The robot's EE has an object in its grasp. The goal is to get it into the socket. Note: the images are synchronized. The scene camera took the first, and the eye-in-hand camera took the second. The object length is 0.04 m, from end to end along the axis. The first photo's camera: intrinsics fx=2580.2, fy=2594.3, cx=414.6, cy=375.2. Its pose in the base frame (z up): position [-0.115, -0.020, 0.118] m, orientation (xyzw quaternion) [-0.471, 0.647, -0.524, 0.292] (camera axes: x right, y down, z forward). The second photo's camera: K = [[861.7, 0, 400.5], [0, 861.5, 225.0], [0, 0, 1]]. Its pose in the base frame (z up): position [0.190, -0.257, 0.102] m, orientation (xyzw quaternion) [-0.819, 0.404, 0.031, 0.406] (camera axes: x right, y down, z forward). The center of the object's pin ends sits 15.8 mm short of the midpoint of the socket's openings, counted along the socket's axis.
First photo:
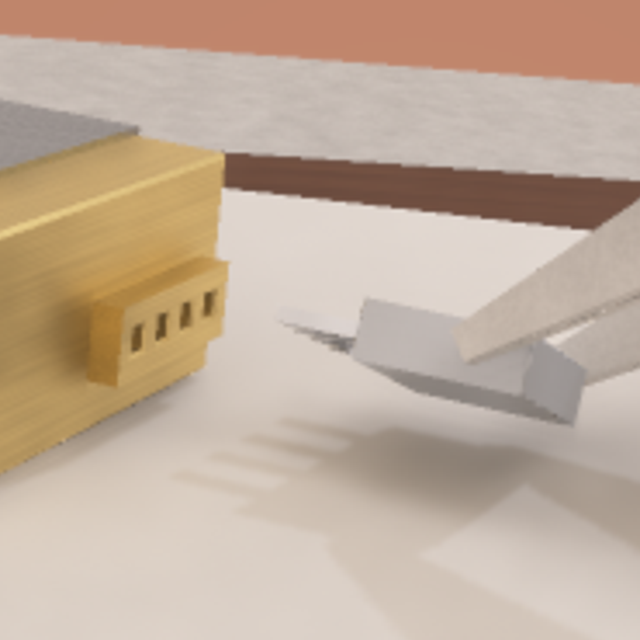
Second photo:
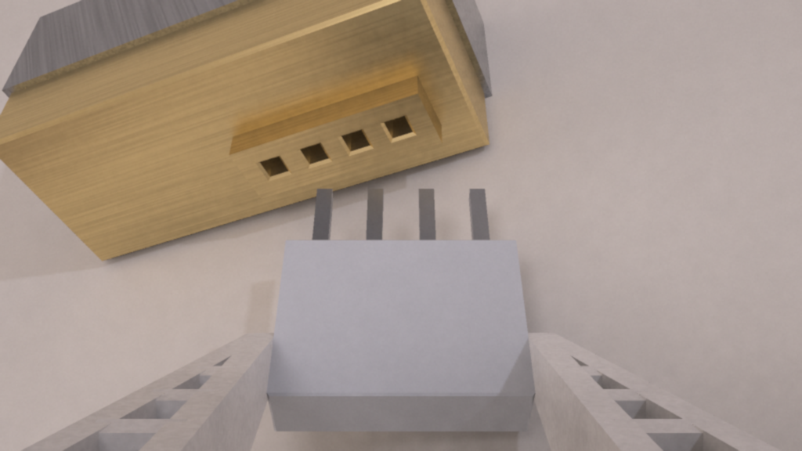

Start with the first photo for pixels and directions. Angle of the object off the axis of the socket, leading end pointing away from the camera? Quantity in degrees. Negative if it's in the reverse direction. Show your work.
If it were straight, the object would be seen about 69° from end-on
It's seen about 69° from end-on
Its back end leans 69 - 69 = 0°
Answer: 0
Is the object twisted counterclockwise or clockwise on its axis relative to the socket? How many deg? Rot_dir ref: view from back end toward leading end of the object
22° clockwise
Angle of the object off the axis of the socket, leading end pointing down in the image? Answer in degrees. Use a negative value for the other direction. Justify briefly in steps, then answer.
Leading end at (305, 328)
30 mm back along its center line: (492, 368)
If it were straight, that would be at (492, 368)
The difference has a component of 0.0 px up in the image
At about 6.85 px/mm, that's 0.0 / 6.85 = 0.0 mm
Its back end leans asin(0.0 / 30) = 0° that way
Answer: 0
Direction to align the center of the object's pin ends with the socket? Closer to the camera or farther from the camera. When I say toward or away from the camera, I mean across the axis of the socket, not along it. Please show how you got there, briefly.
The first photo: leading end at (305, 328), socket at (175, 322)
The second photo: leading end at (400, 194), socket at (334, 149)
Let g be the gap along the axis, d the offset away from the first photo's camera, and s the offset downward in the first photo
s ≈ -3.3 mm
In the first photo it looks 19.2 mm out along the axis: 0.92 g + 0.4 d = 19.2
In the second photo it looks 10.9 mm across the axis (right is positive): 0.98 d + 0.21 s = 10.9
Solving: g = 15.7 mm, d = 11.8 mm
Answer: Closer
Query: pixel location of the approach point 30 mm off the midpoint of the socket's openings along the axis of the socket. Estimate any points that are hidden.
(362, 363)
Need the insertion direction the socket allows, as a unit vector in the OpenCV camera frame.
[-0.93, -0.20, 0.31]
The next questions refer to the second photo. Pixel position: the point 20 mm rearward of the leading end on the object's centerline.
(400, 292)
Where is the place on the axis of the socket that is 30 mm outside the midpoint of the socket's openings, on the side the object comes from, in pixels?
(324, 281)
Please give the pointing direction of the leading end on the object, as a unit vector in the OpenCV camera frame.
[0.00, -0.72, 0.69]
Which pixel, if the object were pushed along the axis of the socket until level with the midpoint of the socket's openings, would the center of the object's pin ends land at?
(400, 130)
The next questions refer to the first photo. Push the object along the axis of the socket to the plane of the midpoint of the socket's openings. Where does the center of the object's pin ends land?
(210, 307)
